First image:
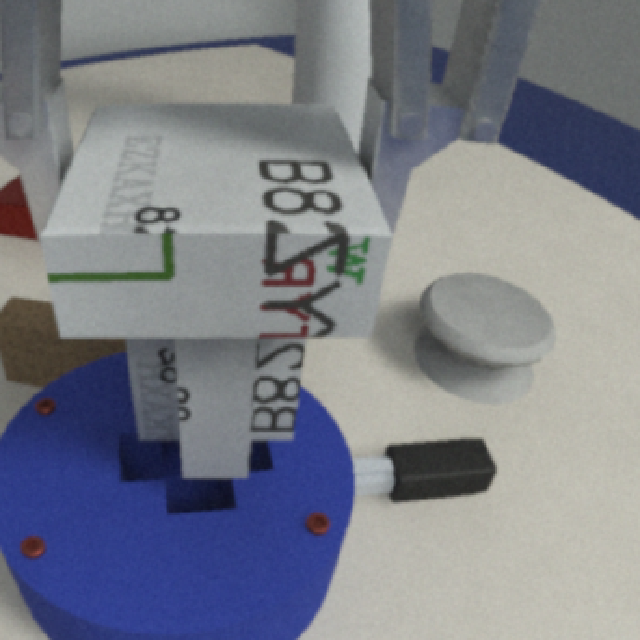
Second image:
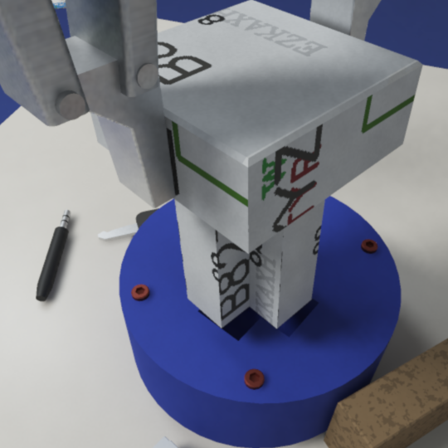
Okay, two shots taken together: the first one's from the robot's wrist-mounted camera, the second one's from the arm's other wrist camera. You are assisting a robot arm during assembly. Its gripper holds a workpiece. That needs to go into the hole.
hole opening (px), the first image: x=194, y=451
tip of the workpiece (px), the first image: x=215, y=417
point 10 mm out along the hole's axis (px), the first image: x=194, y=428
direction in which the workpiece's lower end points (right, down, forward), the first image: [0.00, 0.72, 0.69]
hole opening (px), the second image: x=256, y=287
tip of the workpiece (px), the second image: x=249, y=278
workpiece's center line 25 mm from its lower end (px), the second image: x=249, y=226
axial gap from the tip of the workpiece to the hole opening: 12.4 mm
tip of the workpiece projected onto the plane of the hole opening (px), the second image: x=248, y=299
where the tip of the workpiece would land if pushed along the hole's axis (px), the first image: x=215, y=446
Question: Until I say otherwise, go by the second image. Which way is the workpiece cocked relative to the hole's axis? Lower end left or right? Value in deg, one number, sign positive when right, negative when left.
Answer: 2
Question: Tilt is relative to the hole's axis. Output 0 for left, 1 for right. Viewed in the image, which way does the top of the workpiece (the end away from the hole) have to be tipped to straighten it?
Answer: 1
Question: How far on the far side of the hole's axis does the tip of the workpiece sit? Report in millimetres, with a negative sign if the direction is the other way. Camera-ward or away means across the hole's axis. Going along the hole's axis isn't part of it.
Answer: -5.9
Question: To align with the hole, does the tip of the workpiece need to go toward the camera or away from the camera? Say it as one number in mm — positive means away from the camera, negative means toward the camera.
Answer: 5.9
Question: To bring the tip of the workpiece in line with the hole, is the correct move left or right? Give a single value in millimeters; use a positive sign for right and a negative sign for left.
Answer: 2.6
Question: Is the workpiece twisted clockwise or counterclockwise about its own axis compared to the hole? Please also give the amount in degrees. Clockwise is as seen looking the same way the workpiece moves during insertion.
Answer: 7° clockwise
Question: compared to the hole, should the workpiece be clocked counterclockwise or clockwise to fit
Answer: counterclockwise
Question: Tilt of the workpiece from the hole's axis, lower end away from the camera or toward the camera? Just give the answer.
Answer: toward
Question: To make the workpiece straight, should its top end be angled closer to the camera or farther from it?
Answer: It should be angled closer to the camera.
